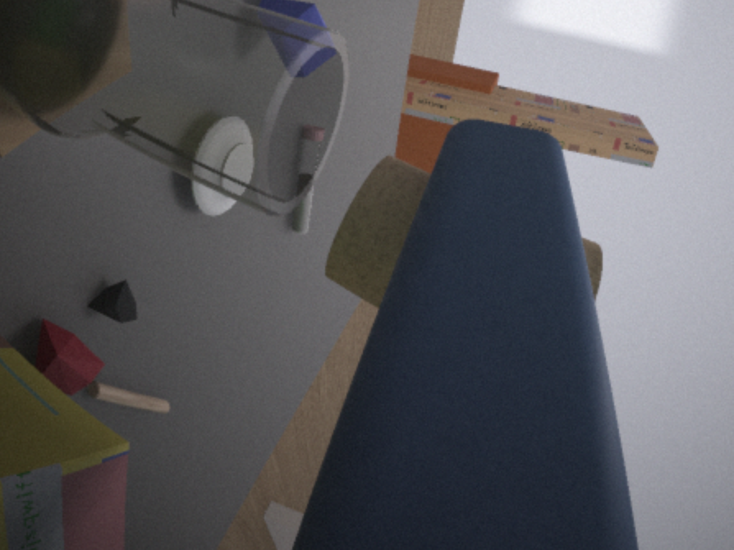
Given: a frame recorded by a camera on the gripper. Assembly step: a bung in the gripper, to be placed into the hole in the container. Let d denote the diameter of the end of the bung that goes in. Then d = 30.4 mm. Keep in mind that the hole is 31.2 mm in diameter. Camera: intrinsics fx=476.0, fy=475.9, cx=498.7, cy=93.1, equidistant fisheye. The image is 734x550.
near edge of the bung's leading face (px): [343, 217]
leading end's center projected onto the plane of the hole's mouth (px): [301, 194]
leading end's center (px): [359, 217]
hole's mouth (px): [309, 125]
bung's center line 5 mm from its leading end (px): [381, 228]
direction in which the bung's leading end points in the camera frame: [-0.90, -0.43, 0.03]

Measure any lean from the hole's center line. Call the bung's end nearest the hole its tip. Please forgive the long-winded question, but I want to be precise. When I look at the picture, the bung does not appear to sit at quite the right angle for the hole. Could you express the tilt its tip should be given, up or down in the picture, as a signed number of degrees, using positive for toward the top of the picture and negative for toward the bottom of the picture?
-8°

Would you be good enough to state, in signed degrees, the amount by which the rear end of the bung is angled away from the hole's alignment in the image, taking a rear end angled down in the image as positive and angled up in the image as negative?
+8°

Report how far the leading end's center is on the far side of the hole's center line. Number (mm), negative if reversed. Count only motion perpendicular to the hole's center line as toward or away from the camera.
+9
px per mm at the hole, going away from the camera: 1.9
